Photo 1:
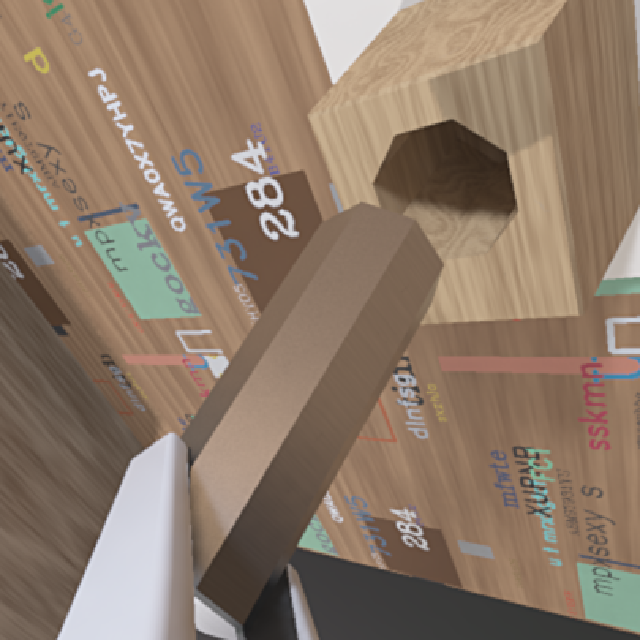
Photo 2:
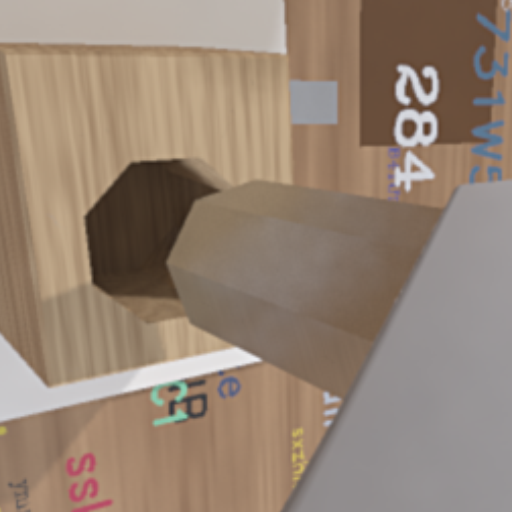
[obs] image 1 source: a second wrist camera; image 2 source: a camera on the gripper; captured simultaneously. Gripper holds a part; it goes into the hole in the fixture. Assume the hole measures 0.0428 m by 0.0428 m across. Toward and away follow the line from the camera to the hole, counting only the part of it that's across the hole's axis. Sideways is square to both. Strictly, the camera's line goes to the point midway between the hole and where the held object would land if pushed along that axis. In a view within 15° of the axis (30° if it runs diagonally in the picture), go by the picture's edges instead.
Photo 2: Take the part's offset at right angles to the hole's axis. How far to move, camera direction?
5.7 mm toward the camera.

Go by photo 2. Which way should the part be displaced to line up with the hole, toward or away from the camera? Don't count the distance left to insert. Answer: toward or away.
toward

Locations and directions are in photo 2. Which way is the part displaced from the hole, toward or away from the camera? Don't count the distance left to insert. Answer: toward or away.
away

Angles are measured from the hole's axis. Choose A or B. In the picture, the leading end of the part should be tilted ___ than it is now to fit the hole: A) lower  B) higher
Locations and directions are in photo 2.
B

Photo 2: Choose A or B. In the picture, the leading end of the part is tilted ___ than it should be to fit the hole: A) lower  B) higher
A

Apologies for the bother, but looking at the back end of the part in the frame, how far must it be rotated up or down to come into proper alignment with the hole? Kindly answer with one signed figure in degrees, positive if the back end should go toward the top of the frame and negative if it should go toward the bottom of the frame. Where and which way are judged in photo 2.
-3°

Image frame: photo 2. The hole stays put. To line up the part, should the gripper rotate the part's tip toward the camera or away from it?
Rotate the tip 2° toward the camera.

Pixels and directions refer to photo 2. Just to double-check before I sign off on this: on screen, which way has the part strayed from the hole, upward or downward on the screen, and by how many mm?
Upward, 3.3 mm
